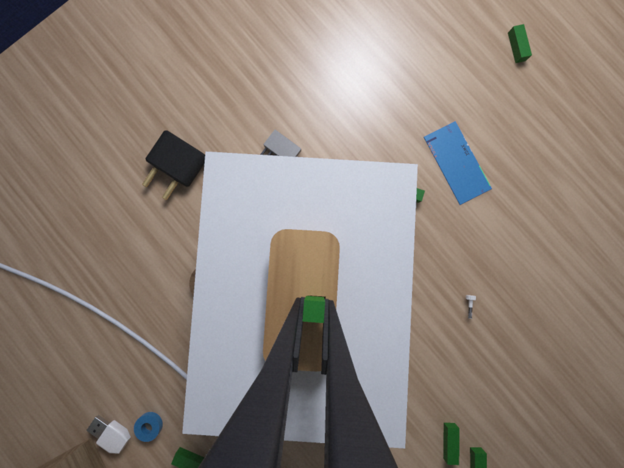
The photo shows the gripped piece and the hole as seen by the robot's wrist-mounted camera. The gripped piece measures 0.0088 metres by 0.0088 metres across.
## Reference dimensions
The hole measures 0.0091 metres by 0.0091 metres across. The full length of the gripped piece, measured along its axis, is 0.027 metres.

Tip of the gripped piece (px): (314, 305)
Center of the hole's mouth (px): (316, 305)
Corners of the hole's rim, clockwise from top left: (307, 295), (325, 296), (324, 315), (306, 314)
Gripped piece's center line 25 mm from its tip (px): (313, 311)
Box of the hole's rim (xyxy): [306, 295, 325, 315]
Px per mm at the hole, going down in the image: 2.0
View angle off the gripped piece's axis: 5°
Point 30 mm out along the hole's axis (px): (316, 315)
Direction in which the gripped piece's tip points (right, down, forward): [0.01, 0.10, 0.99]
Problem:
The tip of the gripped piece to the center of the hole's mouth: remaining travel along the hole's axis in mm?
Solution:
Can't tell exactly when looking along the axis: roughly 0 to 11 mm. A side view would settle it.
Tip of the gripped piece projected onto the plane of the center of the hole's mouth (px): (314, 305)
